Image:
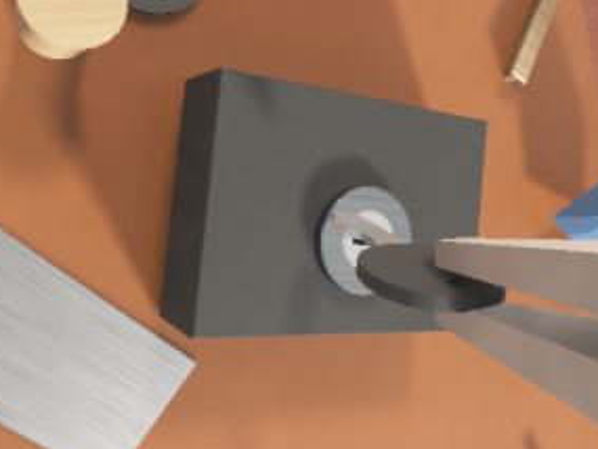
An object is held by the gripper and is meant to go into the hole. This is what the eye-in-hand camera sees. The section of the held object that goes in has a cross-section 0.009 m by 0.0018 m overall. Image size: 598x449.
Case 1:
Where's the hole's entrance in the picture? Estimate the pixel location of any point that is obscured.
(368, 240)
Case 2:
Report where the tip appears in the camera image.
(335, 216)
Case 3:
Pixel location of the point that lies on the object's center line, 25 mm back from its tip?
(395, 252)
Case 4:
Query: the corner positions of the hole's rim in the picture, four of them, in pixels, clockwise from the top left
(352, 234), (385, 236), (384, 246), (351, 244)
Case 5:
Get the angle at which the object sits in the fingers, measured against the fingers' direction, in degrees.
12.8
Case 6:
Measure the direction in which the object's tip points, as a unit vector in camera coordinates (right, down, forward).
[-0.49, -0.22, 0.84]
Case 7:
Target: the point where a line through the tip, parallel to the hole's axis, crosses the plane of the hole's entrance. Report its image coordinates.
(318, 213)
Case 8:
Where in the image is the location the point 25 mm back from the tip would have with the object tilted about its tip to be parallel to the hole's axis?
(400, 224)
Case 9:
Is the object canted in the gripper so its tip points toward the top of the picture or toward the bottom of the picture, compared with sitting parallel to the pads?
Up
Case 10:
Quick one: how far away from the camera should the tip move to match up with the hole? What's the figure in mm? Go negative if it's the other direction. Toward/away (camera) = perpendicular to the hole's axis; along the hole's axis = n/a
15.4
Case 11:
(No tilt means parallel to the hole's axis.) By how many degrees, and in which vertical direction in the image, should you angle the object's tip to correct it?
12.8° down
